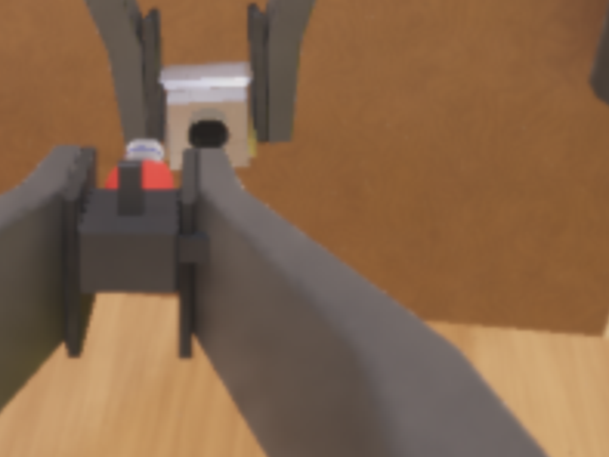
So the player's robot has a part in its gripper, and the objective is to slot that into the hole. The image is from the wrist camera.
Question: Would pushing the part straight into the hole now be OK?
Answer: No. Turn the part 4° anticlockwise, as seen from its tail end. Move the part 10 mm to the right and 2 mm toward the viewer. Then slide it straight in.
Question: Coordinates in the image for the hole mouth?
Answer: (208, 135)
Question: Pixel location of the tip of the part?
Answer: (145, 151)
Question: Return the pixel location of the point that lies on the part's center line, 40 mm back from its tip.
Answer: (130, 245)
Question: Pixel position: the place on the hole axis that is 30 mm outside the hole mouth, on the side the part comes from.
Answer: (208, 196)
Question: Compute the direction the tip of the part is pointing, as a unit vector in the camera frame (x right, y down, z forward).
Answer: [-0.02, -0.28, 0.96]
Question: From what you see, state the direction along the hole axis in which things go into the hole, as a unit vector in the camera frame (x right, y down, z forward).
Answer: [-0.01, -0.28, 0.96]
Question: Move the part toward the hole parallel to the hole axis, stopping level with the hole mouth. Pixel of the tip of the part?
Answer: (146, 143)
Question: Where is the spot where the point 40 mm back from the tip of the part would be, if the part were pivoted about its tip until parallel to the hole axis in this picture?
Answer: (126, 246)
